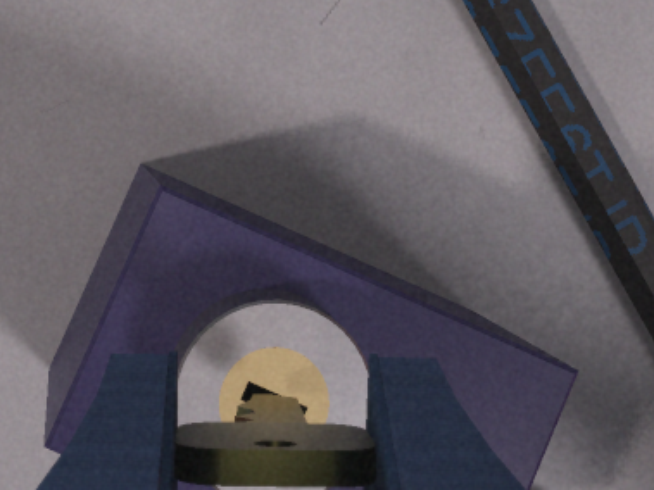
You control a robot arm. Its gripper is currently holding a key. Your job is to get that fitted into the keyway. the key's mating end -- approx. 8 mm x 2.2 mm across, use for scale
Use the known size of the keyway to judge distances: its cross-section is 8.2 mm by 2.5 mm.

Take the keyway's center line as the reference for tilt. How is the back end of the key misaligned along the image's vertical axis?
Tilted up
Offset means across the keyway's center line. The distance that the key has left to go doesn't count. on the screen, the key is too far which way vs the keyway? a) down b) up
b
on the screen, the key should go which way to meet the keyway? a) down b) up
a
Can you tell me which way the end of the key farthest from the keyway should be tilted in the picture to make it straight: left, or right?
Right
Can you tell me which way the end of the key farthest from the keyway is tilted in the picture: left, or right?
Left
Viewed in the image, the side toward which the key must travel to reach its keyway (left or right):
Right
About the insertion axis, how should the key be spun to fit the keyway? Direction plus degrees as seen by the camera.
CW 23°
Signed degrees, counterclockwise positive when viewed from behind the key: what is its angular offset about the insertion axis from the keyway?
+23
